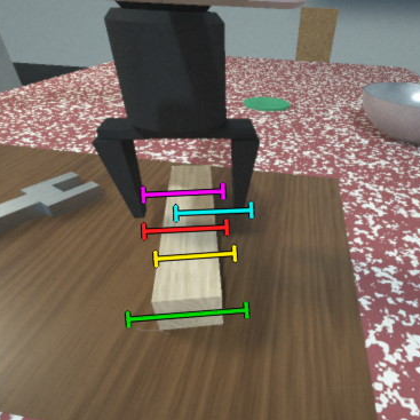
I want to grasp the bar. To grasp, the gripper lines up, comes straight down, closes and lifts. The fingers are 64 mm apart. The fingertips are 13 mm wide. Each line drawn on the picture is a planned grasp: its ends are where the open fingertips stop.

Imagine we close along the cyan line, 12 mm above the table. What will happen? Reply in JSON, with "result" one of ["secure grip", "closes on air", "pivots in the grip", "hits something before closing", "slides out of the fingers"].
{"result": "hits something before closing"}
